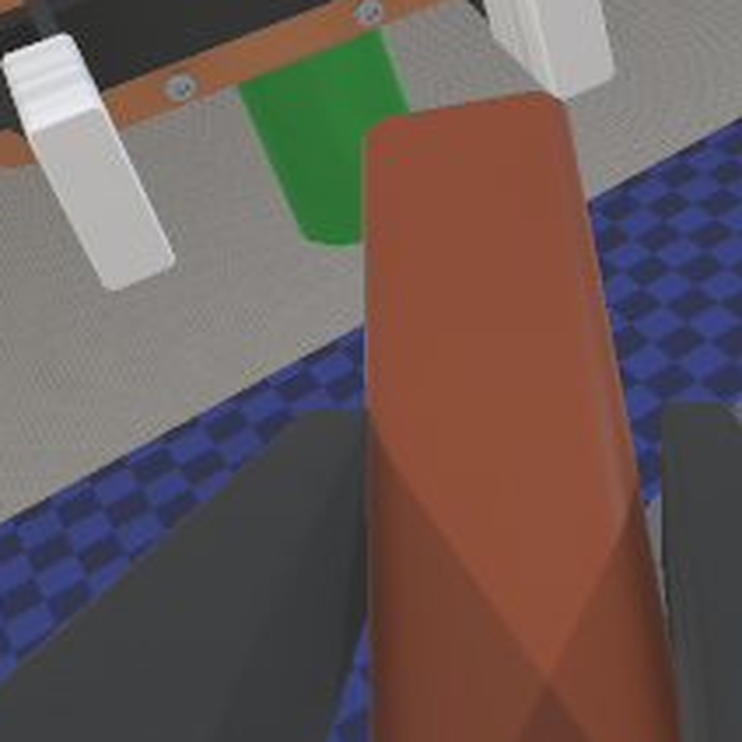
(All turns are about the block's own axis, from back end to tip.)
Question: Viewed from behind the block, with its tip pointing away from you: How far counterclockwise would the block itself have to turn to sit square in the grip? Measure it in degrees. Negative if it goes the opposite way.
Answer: -7
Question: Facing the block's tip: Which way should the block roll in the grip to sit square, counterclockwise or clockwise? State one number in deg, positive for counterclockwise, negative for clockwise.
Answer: 7
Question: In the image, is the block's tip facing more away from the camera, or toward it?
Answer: away
